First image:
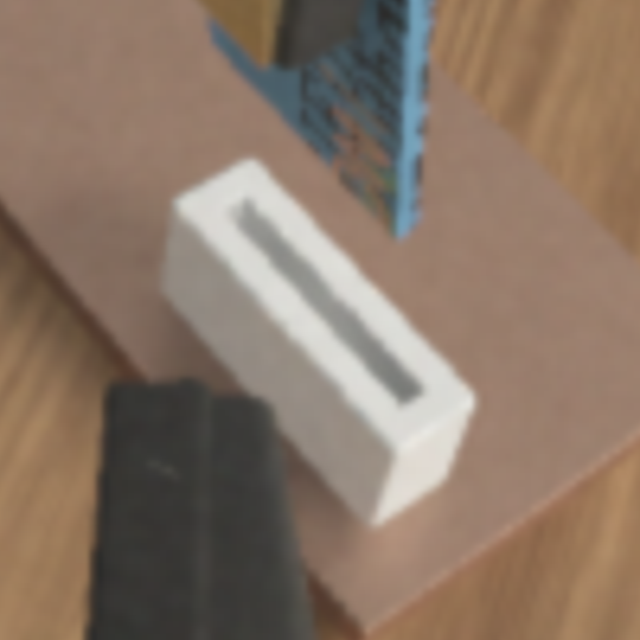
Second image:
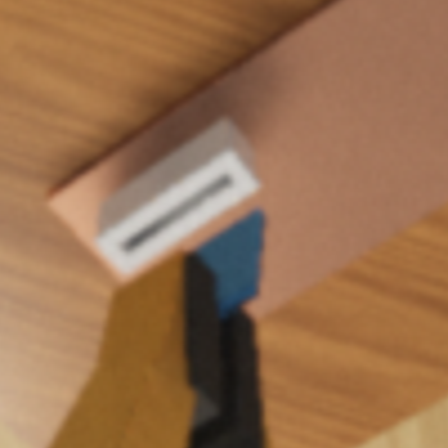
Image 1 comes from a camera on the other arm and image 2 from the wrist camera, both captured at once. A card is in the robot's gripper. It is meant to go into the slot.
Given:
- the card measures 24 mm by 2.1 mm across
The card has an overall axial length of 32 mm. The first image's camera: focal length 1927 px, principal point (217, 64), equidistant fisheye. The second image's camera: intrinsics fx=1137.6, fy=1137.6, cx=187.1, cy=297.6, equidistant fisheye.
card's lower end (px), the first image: (311, 132)
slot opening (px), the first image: (320, 296)
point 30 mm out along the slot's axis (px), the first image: (375, 69)
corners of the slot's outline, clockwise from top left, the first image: (221, 208), (245, 194), (424, 389), (401, 405)
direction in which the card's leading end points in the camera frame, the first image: [0.05, 0.56, 0.83]
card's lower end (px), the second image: (203, 247)
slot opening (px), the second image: (176, 214)
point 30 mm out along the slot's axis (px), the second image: (178, 306)
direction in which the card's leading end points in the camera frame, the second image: [0.09, -0.42, 0.90]
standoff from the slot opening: 16.8 mm
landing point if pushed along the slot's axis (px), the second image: (200, 200)
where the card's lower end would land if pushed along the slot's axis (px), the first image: (285, 253)
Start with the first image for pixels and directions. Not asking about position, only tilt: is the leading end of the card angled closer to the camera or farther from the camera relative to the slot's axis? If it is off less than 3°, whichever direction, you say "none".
farther
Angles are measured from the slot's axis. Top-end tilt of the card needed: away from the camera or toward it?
The top end needs tilting 8° away from the camera.
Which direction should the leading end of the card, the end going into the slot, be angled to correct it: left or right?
left
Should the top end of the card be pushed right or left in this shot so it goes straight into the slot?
Right.
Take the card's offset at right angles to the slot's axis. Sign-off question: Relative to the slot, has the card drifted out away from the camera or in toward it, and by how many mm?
Out away from the camera, 3.7 mm
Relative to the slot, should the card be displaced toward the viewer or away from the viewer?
Toward the viewer
